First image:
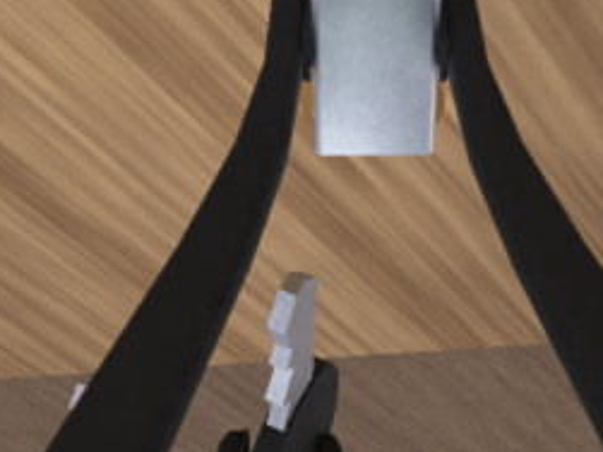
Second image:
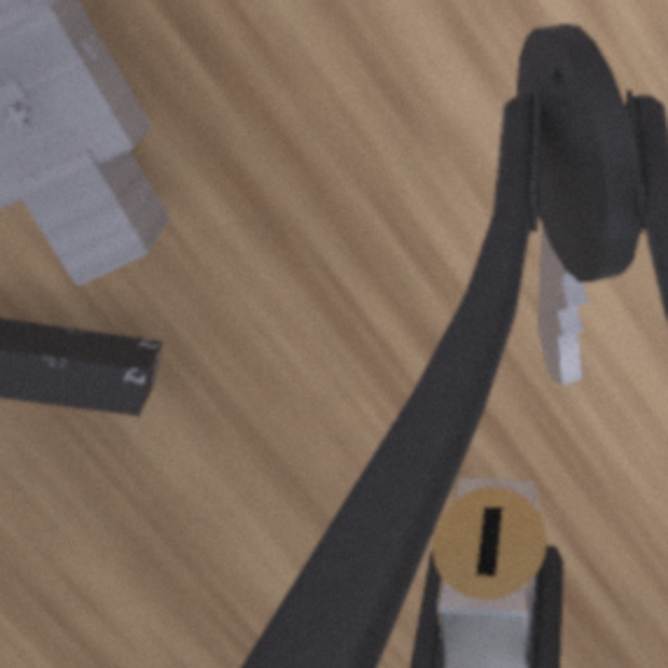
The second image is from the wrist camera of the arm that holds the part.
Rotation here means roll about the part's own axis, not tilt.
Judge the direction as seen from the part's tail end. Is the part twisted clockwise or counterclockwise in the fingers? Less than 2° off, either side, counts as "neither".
counterclockwise

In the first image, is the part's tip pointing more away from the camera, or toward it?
toward

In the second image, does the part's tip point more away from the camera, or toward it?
away

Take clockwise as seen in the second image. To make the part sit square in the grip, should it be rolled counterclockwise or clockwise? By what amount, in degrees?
clockwise, 21°
